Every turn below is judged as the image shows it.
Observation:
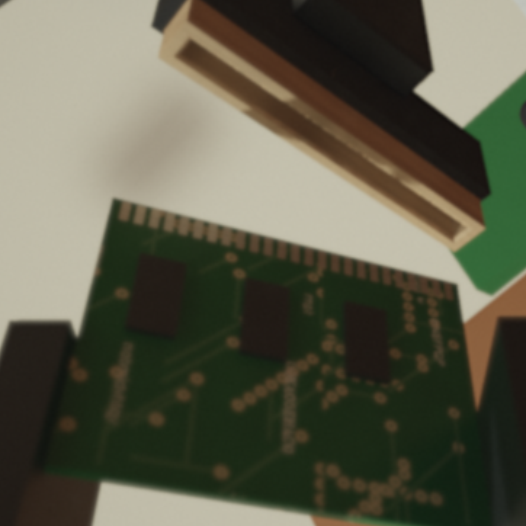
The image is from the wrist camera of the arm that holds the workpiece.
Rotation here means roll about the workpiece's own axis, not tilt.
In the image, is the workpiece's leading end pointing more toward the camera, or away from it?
Away
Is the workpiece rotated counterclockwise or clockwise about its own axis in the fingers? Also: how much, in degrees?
Clockwise, 20°
